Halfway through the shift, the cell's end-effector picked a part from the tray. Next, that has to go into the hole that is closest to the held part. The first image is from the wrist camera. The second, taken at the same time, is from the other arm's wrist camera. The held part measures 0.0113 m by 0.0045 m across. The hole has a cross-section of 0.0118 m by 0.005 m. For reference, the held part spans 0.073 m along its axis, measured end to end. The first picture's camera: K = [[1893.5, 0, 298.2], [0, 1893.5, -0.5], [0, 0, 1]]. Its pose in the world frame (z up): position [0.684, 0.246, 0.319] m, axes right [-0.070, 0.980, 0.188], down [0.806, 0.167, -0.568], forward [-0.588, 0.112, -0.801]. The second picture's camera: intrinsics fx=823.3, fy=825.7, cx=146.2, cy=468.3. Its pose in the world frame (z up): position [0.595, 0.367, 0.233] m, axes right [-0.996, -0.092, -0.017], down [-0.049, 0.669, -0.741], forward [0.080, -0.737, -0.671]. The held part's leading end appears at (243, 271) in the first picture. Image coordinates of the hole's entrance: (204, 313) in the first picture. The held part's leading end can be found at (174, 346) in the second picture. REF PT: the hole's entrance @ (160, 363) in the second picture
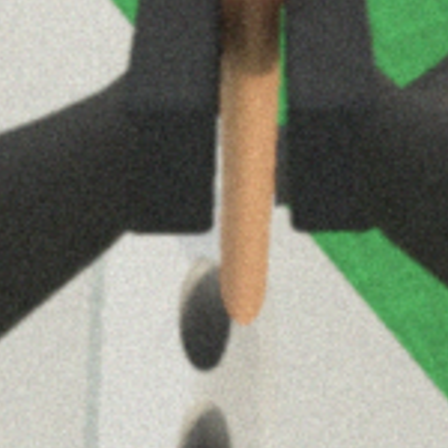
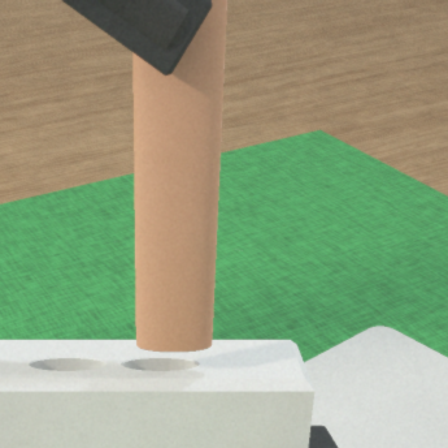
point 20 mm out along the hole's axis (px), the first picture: (196, 206)
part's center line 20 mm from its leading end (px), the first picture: (247, 158)
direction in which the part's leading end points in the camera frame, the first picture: [-0.04, 0.59, 0.81]
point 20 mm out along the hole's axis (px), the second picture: (161, 234)
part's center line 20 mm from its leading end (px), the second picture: (176, 211)
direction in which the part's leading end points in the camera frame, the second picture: [0.00, 0.83, 0.55]
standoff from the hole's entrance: 4 mm
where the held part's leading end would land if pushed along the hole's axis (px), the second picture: (173, 374)
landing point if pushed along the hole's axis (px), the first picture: (244, 293)

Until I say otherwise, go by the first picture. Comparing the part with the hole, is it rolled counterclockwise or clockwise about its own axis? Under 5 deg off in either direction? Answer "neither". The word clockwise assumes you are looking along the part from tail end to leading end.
neither

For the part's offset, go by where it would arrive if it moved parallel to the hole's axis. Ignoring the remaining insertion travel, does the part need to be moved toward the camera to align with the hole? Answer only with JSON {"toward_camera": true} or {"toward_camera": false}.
{"toward_camera": true}

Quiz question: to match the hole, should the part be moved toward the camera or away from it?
Toward it

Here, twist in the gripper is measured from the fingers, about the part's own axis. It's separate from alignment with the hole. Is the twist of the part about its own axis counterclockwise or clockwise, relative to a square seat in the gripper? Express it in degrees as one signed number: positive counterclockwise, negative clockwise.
0

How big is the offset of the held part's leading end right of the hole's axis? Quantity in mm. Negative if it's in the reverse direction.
+4

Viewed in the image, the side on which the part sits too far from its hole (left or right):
Right
